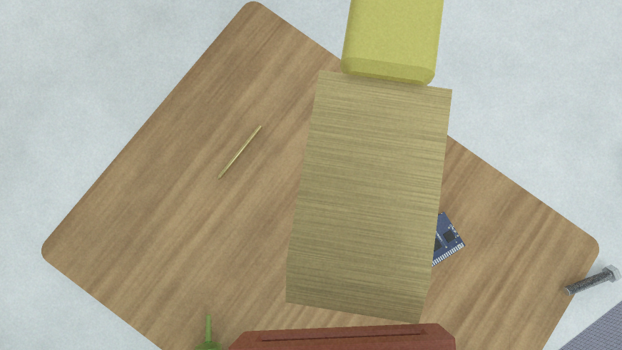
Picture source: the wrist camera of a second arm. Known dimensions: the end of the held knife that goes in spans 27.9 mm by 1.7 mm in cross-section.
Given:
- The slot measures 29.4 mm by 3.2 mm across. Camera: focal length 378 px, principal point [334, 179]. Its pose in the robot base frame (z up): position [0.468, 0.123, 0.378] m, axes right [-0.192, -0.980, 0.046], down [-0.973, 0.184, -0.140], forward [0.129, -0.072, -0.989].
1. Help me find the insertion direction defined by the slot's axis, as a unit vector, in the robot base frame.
[-0.99, 0.15, 0.02]
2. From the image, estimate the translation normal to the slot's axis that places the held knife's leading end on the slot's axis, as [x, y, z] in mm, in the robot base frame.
[0.4, 2.2, 2.7]
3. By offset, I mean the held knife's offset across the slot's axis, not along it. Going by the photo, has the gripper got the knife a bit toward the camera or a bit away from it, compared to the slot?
A bit away from the camera, 2.8 mm.
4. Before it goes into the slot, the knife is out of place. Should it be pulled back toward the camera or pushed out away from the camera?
Pulled back
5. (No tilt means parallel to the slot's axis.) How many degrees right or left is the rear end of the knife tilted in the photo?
11.4° right.
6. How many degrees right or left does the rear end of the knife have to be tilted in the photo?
11.4° left.
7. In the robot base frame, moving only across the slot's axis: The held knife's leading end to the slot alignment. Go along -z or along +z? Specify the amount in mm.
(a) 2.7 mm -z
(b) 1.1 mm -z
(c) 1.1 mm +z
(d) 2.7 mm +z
d
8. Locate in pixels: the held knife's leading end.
[351, 312]
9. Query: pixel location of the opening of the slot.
[341, 334]
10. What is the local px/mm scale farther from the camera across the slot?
1.4
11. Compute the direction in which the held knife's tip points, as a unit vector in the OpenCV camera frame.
[-0.16, 0.98, -0.15]
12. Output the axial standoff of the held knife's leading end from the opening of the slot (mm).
3.3 mm
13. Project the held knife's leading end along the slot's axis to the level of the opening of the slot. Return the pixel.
[352, 330]
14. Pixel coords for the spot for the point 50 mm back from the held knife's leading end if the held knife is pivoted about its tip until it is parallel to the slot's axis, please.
[339, 66]
